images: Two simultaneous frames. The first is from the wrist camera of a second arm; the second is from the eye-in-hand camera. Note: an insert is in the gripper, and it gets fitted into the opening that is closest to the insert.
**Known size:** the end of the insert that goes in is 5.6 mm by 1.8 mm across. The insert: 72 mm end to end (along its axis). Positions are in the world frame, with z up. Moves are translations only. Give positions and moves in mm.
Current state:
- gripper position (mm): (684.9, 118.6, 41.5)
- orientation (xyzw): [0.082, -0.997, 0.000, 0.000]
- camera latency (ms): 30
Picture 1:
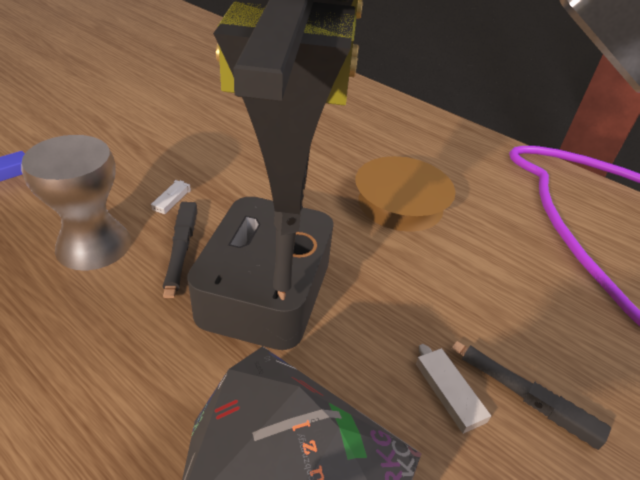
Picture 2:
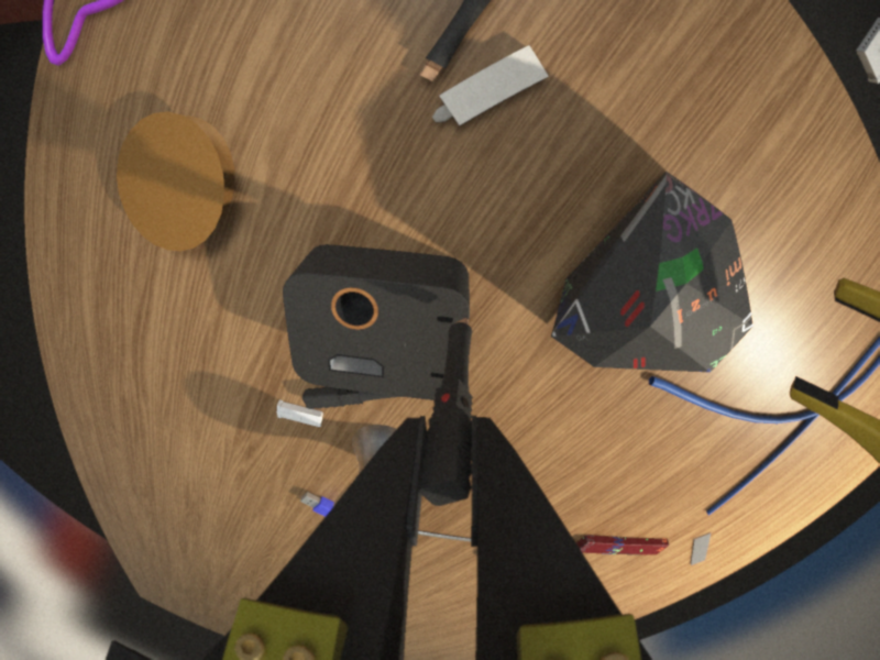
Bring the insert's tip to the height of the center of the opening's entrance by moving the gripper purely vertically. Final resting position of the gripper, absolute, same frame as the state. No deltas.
(684.9, 118.6, 34.9)
